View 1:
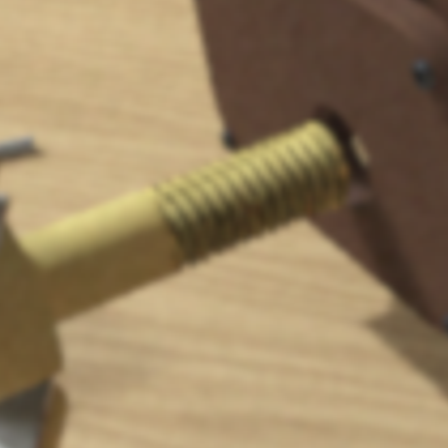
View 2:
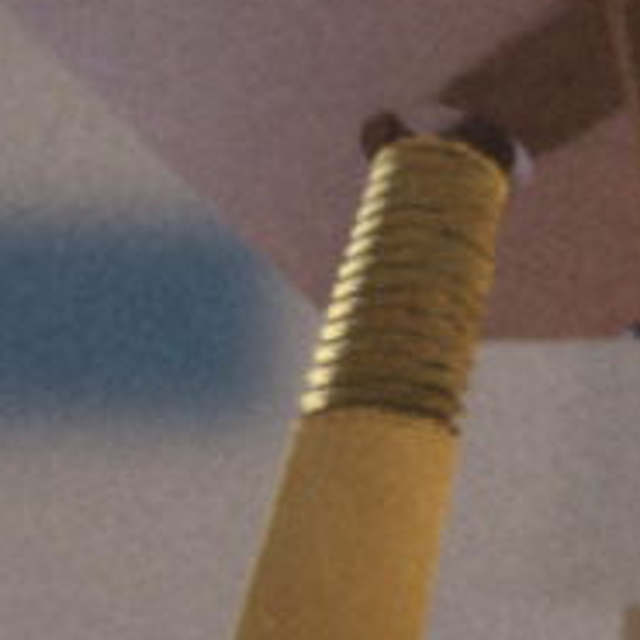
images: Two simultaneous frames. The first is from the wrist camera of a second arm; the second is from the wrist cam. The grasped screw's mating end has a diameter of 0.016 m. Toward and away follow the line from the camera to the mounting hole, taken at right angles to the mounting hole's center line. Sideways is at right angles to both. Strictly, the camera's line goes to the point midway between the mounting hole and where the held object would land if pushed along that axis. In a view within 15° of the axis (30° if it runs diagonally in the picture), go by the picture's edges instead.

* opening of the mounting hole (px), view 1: [341, 157]
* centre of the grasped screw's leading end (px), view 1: [328, 163]
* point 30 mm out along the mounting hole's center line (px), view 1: [190, 218]
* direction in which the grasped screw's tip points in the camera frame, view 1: [0.79, -0.37, 0.48]
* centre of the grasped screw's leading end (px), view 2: [443, 174]
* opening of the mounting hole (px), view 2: [447, 158]
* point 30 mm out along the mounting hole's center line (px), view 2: [394, 379]
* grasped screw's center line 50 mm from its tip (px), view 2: [337, 607]
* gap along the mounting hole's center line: 2.7 mm
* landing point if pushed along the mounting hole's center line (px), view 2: [447, 156]
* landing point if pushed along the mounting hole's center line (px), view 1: [341, 158]
